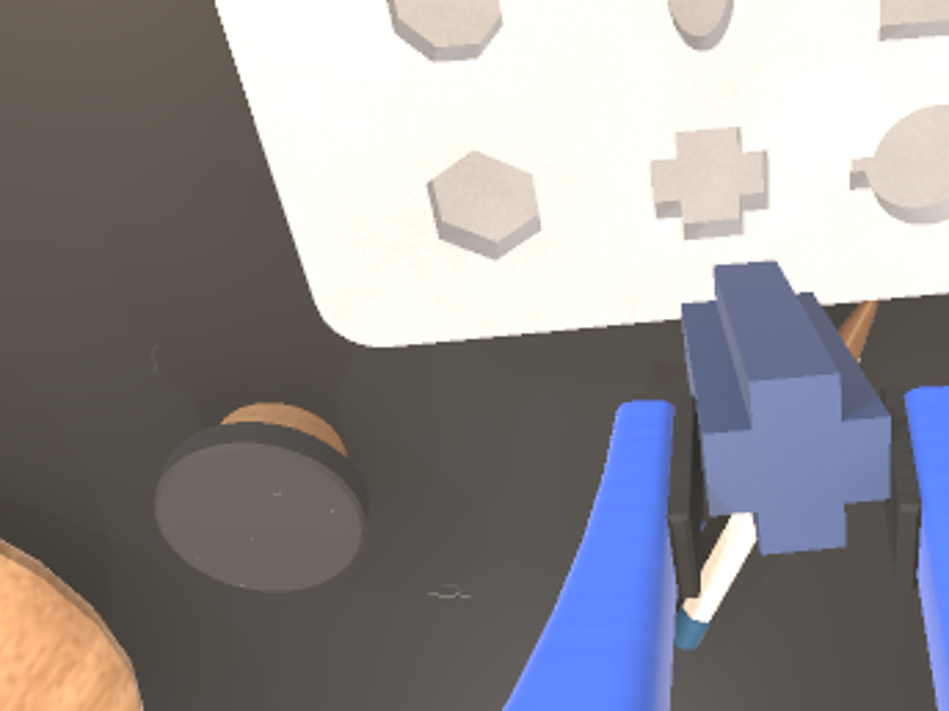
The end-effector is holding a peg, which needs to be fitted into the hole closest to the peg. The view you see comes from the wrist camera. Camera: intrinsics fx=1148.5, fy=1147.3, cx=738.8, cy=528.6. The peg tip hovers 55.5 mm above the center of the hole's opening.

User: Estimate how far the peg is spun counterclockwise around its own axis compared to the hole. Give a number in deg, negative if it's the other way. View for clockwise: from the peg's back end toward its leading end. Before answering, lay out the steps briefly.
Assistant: Across its leading end, its midline runs from (683, 334) to (813, 322)
Matched to the hole, that would run from (683, 334) to (813, 322)
So it's rolled about 0°
So: 0
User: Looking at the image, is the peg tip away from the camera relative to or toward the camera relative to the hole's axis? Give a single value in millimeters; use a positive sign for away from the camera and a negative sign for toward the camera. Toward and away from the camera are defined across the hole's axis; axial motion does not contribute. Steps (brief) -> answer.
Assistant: Leading end at (748, 328), hole at (711, 186)
Gap along the axis ≈ 55.5 mm
Pushed straight in, it lands at (707, 149)
Its miss has a component of 37.1 px toward the camera
Scale that way ≈ 5.54 px/mm
Offset = 37.1 / 5.54 = 6.7 mm
So: -6.7
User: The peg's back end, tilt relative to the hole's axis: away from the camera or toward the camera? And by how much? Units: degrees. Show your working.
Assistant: Leading end at (748, 328)
50 mm back along its center line: (798, 465)
If it were straight, that would be at (811, 595)
The difference has a component of 112.7 px toward the camera
At about 7.4 px/mm, that's 112.7 / 7.4 = 15.2 mm
Its back end leans asin(15.2 / 50) = 18° that way, so its leading end points away from the camera
So: toward, 18 deg
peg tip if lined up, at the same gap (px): (753, 369)
